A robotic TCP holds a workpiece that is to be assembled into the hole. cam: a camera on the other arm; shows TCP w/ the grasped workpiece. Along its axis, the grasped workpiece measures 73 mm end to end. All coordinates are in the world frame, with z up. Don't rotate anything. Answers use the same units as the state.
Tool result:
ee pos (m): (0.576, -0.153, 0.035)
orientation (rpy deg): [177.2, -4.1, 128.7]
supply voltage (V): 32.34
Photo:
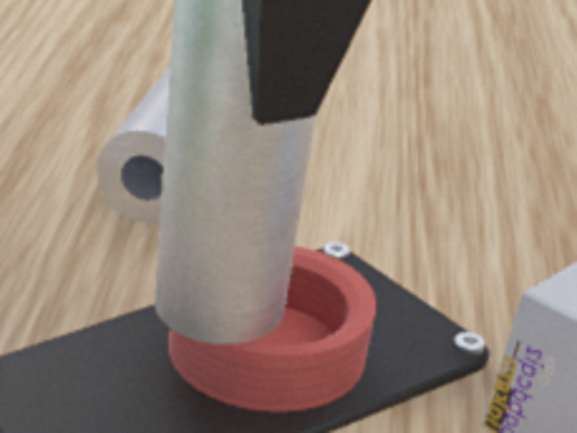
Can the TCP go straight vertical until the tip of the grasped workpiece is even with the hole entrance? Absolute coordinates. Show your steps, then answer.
Now at (0.576, -0.153, 0.035)
Move by (0.000, 0.000, -0.001)
x: 0.576 + 0.000 = 0.576
y: -0.153 + 0.000 = -0.153
z: 0.035 - 0.001 = 0.034
=> (0.576, -0.153, 0.034)
